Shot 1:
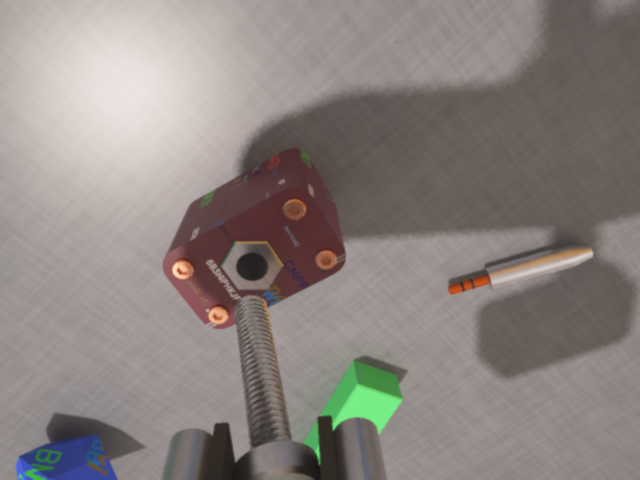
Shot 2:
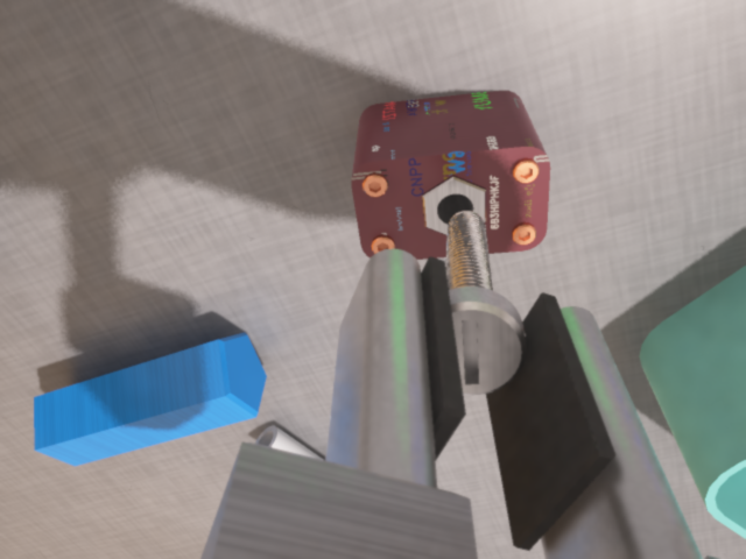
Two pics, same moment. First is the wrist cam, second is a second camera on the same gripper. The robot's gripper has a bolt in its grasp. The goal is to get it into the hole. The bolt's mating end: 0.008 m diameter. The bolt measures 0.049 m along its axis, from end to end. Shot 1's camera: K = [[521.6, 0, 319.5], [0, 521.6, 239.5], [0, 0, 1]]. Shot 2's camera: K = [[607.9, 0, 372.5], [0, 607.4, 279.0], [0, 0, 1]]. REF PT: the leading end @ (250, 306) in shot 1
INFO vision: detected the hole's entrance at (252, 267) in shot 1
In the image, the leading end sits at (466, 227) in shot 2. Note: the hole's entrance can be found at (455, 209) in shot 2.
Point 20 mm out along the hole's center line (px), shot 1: (246, 309)
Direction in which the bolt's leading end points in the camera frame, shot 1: [-0.21, -0.54, 0.81]
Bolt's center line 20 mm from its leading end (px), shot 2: (467, 267)
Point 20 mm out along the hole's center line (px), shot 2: (462, 259)
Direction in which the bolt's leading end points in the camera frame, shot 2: [0.12, -0.43, 0.89]
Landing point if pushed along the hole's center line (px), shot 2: (460, 196)
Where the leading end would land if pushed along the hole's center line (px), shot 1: (254, 279)
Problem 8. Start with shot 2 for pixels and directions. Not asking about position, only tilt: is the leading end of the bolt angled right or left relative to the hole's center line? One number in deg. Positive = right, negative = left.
3
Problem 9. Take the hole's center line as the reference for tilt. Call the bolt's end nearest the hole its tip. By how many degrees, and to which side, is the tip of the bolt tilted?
3° to the right
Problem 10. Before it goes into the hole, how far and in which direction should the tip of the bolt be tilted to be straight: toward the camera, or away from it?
12° toward the camera
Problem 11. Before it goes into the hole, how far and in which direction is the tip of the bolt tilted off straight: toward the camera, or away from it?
12° away from the camera
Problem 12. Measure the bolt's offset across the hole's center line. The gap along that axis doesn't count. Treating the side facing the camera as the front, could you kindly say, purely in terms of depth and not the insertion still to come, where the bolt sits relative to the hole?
In front of it
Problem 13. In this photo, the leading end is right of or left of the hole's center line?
Right
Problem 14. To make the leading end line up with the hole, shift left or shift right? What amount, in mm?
1.8 mm left
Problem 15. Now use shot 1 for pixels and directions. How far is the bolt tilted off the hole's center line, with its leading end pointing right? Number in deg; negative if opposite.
-10
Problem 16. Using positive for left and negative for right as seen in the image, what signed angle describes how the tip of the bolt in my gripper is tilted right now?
10°
